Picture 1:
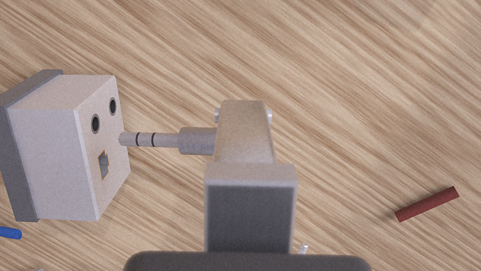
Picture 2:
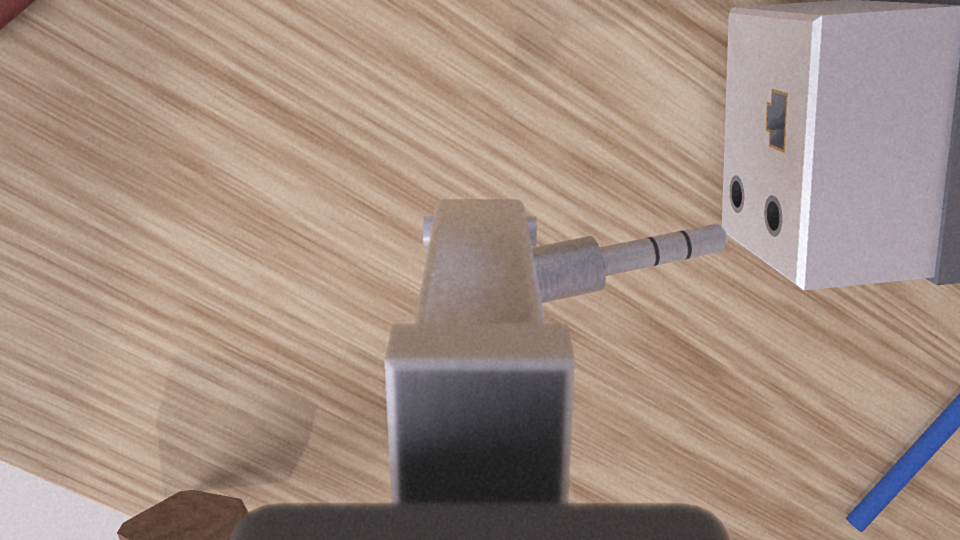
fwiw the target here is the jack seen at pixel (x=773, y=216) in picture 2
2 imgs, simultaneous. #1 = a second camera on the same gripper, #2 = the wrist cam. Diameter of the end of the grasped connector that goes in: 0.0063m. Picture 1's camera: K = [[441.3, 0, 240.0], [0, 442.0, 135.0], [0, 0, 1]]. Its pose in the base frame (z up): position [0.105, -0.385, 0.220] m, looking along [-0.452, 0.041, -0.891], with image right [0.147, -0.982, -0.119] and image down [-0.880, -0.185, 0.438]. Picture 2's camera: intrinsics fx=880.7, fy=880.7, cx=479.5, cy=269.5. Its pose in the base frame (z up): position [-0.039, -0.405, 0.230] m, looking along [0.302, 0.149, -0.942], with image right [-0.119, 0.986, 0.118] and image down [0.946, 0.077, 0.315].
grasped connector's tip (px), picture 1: (120, 138)
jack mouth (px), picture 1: (95, 123)
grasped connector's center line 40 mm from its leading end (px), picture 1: (205, 141)
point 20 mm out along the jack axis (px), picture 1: (135, 124)
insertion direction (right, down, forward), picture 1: [-0.99, -0.03, 0.12]
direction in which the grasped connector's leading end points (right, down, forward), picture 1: [-0.96, -0.03, 0.27]
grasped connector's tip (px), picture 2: (722, 236)
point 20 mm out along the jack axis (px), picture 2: (691, 223)
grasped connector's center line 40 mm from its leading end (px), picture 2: (550, 272)
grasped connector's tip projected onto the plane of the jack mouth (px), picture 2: (800, 229)
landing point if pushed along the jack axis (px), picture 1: (83, 137)

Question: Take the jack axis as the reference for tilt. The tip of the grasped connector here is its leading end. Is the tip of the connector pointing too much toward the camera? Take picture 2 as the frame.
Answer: No

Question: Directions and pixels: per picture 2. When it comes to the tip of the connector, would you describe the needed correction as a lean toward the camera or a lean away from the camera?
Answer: Toward

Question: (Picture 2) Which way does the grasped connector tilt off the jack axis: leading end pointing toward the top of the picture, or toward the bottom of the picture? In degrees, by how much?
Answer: up, 6°

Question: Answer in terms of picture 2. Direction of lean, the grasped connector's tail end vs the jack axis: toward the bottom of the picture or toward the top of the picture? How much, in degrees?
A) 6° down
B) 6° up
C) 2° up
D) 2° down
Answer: A

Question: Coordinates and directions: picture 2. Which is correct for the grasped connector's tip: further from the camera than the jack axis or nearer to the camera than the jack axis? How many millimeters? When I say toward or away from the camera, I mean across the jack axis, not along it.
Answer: nearer, 13.3 mm

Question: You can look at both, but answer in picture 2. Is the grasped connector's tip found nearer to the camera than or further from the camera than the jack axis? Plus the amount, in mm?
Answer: nearer, 13.3 mm

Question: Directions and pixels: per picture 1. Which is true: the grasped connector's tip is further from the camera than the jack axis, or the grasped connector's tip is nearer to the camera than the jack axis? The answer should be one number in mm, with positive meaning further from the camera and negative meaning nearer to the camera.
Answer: -12.2

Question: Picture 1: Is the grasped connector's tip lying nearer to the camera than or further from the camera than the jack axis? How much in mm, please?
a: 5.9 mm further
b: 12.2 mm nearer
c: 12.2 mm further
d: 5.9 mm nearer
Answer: b

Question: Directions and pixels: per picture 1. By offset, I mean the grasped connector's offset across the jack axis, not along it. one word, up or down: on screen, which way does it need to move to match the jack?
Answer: up

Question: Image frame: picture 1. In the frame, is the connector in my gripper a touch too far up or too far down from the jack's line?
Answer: down
